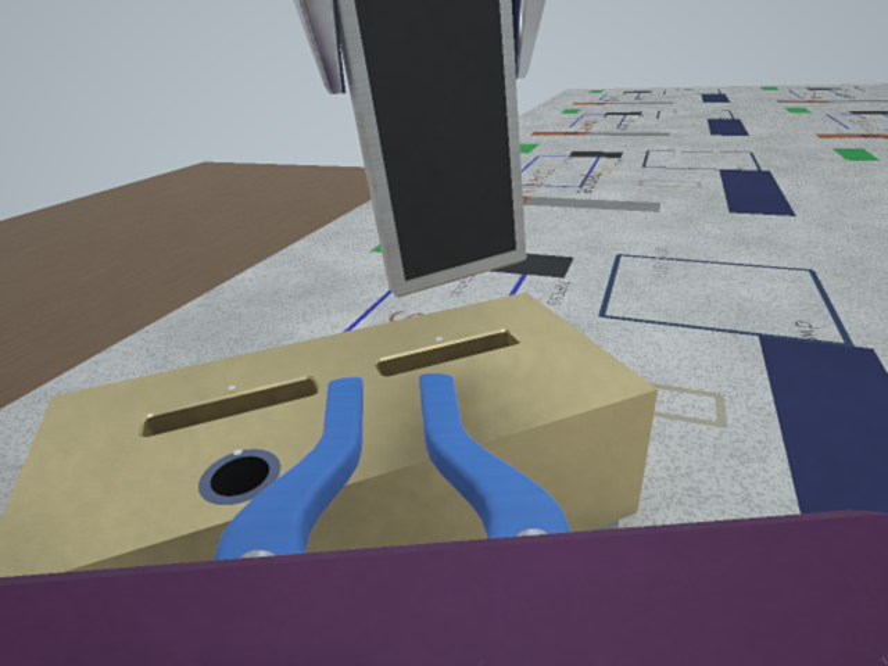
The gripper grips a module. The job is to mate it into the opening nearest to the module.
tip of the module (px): [459, 276]
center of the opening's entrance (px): [449, 351]
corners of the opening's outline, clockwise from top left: [374, 360], [507, 328], [521, 342], [383, 376]
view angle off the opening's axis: 60 degrees
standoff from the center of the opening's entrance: 23 mm
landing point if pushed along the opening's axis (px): [461, 339]
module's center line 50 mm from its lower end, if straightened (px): [452, 102]

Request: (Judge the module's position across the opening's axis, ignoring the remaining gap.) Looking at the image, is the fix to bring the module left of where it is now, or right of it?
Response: The fix is to bring it left.

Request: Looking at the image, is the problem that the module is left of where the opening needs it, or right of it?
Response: It's right of it.

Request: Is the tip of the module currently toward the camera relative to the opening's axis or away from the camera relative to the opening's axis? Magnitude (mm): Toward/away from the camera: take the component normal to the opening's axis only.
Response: away, 7 mm

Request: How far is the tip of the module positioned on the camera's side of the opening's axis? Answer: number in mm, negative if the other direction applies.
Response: -7

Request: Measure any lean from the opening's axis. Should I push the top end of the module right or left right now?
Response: Right

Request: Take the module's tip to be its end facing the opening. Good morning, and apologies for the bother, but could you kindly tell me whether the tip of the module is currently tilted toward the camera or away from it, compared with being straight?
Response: Away

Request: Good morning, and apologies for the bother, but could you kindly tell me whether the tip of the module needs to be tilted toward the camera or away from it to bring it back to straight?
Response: Toward
